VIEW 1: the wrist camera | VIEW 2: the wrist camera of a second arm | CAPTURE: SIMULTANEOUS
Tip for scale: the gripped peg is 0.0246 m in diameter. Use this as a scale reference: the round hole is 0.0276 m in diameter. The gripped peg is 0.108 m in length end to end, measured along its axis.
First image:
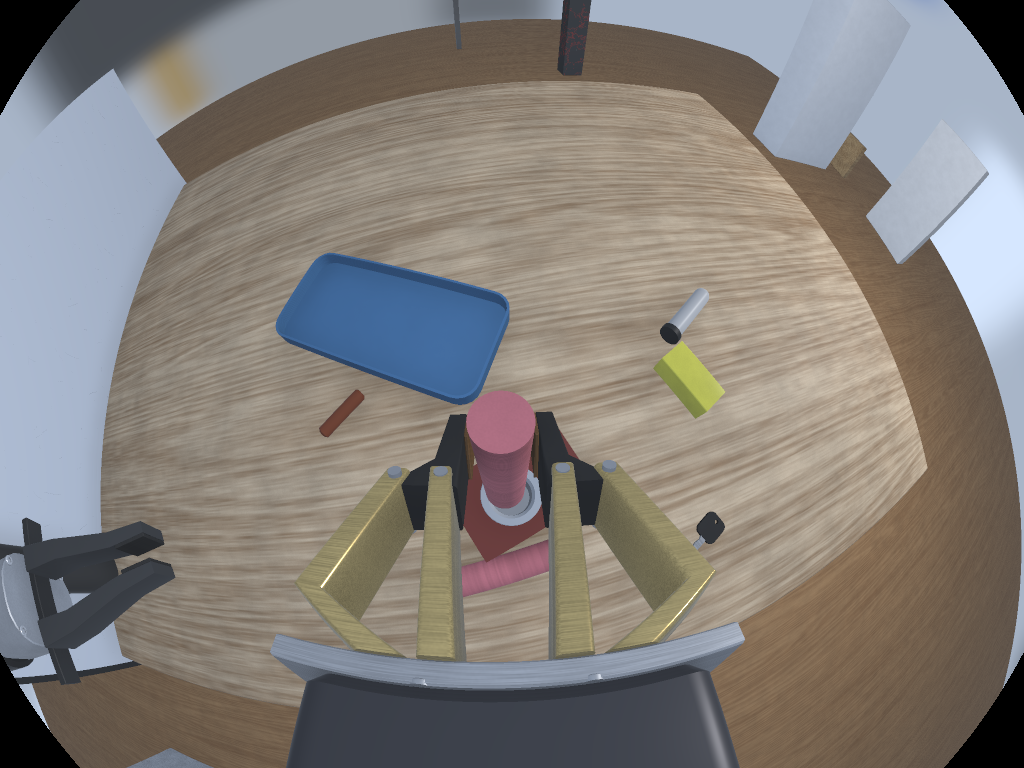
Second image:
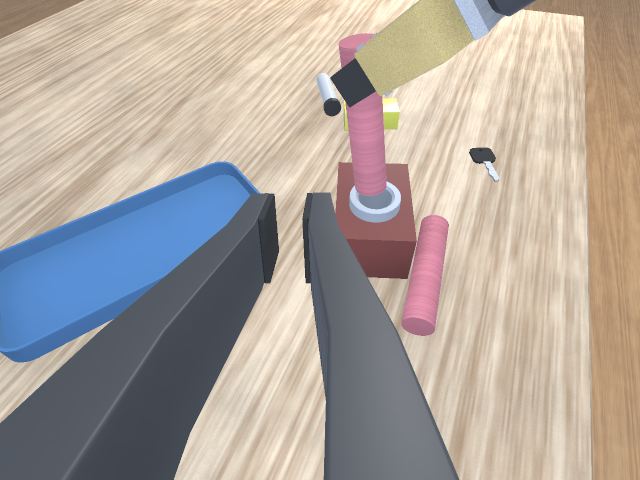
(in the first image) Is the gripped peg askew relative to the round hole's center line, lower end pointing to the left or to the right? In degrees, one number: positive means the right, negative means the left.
0
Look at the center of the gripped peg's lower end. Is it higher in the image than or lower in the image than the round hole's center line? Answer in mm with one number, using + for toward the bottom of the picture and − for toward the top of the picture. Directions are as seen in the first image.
-2.8
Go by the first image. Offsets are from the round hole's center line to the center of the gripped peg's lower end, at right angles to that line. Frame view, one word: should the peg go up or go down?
down
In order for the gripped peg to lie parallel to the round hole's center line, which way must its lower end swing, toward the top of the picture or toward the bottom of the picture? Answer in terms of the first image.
Up
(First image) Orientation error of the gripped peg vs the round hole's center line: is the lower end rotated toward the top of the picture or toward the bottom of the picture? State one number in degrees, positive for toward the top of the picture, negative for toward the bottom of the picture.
-9
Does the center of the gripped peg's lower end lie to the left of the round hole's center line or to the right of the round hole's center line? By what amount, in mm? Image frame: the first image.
4.2 mm left
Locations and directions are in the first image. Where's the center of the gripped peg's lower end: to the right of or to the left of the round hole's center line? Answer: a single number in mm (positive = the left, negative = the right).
4.2
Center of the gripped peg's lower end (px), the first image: (504, 489)
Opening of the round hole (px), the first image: (511, 495)
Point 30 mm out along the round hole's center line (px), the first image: (511, 492)
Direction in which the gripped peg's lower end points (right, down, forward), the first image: [0.00, 0.50, 0.87]
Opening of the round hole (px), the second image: (375, 195)
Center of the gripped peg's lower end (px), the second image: (370, 186)
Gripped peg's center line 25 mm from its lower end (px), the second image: (368, 159)
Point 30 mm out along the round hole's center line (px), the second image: (378, 166)
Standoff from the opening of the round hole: 11.9 mm
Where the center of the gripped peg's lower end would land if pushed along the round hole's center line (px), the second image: (369, 197)
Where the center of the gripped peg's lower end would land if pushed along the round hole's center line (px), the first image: (505, 491)
